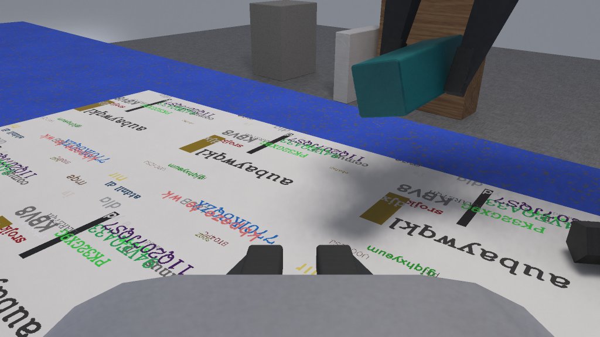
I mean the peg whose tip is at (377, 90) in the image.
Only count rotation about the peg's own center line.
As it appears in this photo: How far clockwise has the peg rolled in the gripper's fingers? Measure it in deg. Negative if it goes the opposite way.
-15
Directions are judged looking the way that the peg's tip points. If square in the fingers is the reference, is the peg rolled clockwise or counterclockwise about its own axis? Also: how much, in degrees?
clockwise, 15°
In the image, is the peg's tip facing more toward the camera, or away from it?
toward
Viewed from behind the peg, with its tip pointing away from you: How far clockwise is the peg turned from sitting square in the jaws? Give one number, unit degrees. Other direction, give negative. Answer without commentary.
+15
